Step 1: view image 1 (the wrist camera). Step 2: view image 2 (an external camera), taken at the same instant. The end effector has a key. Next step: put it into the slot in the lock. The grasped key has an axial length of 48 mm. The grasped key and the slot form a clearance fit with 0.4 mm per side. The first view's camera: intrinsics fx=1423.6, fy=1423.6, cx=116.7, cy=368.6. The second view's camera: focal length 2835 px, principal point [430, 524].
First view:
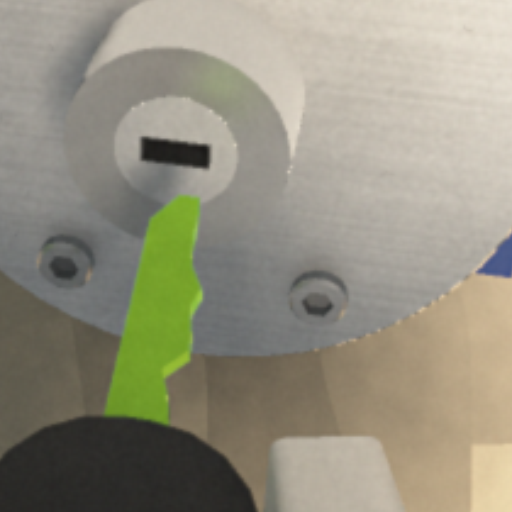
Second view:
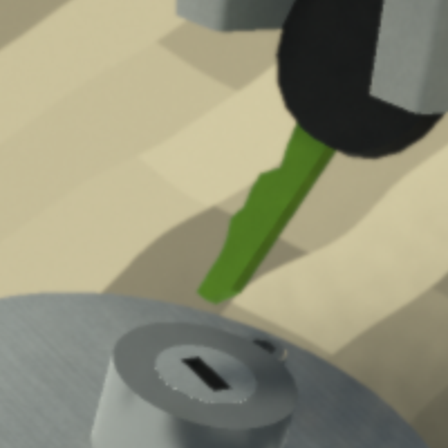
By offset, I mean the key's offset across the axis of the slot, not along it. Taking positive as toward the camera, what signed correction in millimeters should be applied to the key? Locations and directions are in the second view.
+2 mm
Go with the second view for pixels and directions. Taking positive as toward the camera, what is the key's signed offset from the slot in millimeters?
-2 mm
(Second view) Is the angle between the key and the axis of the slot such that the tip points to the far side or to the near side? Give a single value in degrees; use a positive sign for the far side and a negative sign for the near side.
-17
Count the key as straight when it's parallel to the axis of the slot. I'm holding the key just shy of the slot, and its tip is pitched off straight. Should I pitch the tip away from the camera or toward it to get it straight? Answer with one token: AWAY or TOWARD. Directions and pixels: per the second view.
AWAY
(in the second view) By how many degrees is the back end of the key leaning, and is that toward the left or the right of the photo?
18°, toward the right.
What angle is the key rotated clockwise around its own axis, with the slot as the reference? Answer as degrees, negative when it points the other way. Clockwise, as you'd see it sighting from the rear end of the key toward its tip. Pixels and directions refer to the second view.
-1
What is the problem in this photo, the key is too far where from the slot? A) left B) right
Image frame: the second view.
A
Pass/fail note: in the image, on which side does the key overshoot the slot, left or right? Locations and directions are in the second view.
Left
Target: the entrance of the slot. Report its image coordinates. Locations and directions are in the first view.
[175, 152]
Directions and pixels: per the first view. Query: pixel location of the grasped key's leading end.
[190, 201]
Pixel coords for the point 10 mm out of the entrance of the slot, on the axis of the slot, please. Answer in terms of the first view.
[155, 208]
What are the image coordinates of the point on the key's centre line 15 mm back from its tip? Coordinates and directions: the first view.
[157, 345]
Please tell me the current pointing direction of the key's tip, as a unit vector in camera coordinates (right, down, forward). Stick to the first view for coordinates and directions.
[0.21, -0.89, 0.41]
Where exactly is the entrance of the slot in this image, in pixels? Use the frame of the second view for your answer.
[206, 374]
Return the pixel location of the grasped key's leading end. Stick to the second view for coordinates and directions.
[206, 298]
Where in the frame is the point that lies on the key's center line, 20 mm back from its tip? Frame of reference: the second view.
[301, 155]
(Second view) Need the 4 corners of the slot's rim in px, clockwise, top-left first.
[179, 359], [198, 356], [232, 388], [213, 392]
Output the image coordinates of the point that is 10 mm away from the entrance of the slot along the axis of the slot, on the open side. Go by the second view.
[226, 302]
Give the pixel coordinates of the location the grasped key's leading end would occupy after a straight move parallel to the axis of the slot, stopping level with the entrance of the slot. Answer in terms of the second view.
[188, 361]
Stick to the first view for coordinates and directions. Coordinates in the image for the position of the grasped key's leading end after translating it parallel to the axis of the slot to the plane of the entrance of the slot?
[205, 152]
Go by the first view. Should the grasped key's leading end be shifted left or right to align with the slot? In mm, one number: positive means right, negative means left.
-3
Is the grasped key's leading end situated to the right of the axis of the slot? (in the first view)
yes
